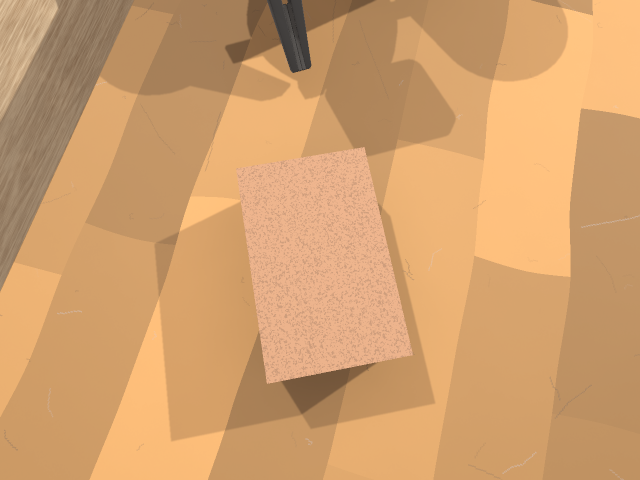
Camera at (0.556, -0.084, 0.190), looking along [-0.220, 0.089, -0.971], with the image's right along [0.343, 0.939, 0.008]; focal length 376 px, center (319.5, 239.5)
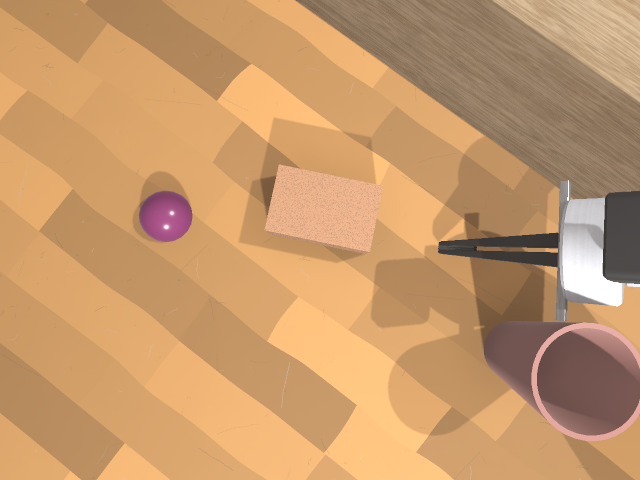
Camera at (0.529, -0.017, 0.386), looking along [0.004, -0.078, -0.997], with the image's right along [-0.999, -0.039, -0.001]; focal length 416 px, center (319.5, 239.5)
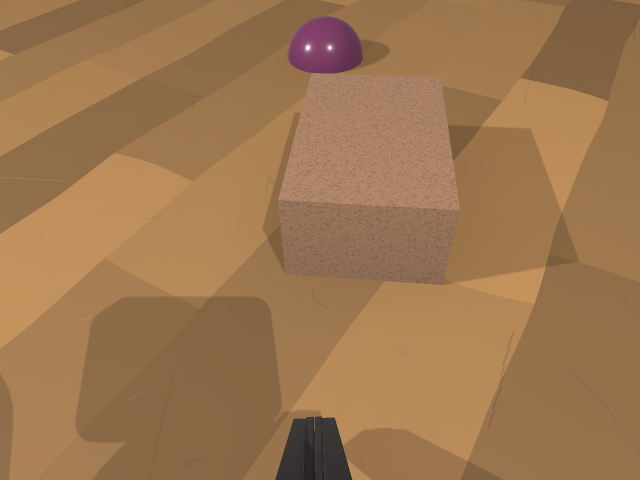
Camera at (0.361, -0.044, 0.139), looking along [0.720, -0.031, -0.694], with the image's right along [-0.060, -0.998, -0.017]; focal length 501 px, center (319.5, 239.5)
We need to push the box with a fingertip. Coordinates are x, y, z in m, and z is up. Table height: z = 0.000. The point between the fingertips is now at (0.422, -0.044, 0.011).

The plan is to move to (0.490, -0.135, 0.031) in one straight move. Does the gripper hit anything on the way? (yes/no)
no
